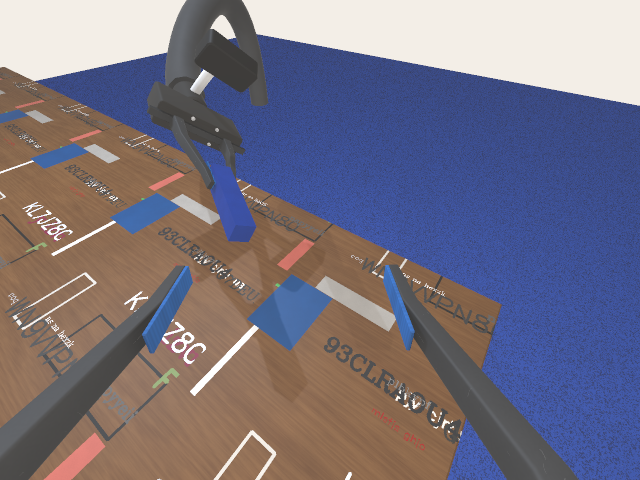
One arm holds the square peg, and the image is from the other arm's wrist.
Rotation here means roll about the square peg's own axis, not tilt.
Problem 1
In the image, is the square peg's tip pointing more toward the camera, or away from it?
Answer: Toward
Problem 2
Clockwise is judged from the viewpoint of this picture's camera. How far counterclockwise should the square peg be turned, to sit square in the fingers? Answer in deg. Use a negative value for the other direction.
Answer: -9.9
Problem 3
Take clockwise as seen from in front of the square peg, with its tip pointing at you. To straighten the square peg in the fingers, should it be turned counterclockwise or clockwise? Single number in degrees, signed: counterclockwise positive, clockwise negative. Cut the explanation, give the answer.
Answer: -9.9
